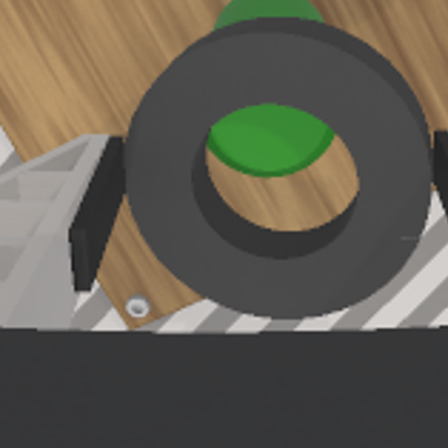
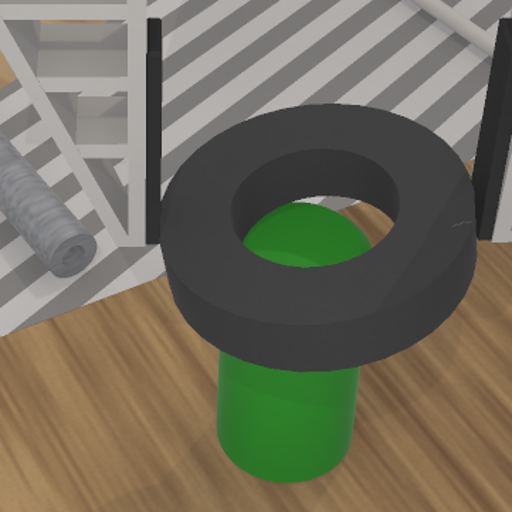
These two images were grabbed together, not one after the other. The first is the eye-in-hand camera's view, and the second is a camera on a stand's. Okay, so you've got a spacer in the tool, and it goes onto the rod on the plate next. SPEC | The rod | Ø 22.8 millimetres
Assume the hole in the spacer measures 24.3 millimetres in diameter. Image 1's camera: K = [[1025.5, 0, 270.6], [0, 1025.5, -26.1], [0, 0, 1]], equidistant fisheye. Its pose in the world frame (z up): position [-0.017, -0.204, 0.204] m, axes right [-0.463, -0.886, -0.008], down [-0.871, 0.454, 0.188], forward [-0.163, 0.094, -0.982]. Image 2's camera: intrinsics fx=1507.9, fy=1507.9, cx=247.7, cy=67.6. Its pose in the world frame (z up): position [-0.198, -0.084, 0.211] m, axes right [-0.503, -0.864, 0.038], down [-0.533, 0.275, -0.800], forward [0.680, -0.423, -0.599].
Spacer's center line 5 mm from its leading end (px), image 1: (279,172)
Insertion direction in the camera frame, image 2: [-0.04, 0.80, 0.60]
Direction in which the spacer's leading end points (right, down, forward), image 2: [0.12, 0.78, 0.61]
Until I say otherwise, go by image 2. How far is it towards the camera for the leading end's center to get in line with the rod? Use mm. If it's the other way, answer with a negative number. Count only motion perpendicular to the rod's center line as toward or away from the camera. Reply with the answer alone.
-5.6
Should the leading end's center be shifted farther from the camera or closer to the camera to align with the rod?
Farther
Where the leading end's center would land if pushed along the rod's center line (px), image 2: (319,271)
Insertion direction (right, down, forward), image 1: [0.01, -0.19, 0.98]
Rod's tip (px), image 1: (267,114)
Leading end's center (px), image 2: (321,253)
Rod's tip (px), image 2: (299,243)
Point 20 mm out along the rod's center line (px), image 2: (307,141)
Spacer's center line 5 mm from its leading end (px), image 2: (317,228)
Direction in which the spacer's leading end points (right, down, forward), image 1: [0.17, -0.20, 0.97]
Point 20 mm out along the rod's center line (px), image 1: (266,161)
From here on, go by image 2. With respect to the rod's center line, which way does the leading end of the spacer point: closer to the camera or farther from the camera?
Farther
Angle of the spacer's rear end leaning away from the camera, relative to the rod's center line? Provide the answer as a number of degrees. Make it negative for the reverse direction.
-2
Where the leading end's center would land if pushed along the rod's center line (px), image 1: (284,150)
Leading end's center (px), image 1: (284,159)
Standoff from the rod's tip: 3.8 mm
